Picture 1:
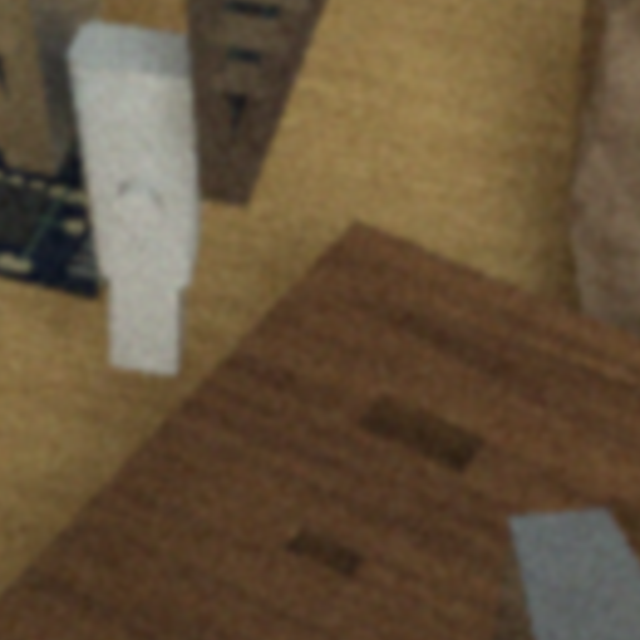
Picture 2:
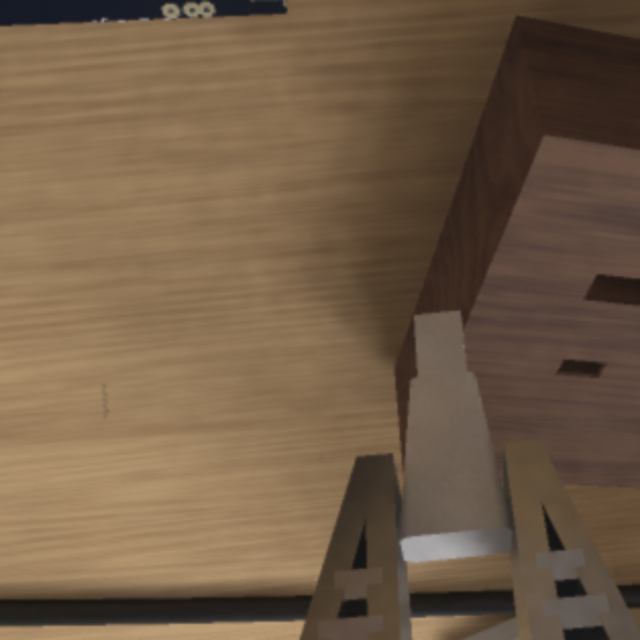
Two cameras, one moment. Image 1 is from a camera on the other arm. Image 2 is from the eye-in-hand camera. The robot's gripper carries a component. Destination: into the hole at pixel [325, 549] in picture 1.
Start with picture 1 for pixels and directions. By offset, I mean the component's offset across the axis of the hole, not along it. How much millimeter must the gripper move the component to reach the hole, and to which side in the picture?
17 mm to the right
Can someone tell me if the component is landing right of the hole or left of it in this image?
It's landing left of it.
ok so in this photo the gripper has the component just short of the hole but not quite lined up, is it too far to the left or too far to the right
too far to the left
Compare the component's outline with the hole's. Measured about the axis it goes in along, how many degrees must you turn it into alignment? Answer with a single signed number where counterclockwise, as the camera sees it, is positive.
-20 degrees
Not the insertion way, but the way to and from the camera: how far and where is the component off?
20 mm too far from the camera
